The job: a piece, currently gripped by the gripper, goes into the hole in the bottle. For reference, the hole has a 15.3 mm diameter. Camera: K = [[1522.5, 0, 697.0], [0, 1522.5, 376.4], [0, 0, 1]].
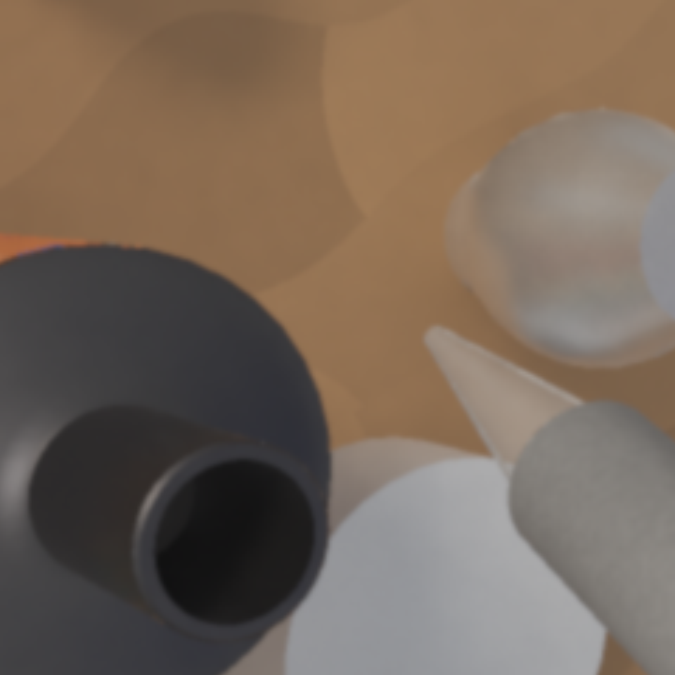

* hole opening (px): (237, 542)
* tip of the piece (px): (435, 336)
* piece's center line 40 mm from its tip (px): (656, 546)
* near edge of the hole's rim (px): (157, 525)
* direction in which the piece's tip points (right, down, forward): [-0.51, -0.38, 0.77]
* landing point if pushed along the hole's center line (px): (371, 327)
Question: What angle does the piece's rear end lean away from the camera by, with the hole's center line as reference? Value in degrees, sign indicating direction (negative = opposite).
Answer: -2
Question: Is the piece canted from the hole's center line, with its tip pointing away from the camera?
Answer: yes
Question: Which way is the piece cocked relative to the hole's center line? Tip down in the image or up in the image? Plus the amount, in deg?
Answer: up, 18 degrees
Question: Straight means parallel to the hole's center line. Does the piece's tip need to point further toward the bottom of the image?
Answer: Yes
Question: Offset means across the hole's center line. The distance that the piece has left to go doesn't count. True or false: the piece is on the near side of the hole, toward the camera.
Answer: False
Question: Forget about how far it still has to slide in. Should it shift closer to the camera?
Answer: Yes
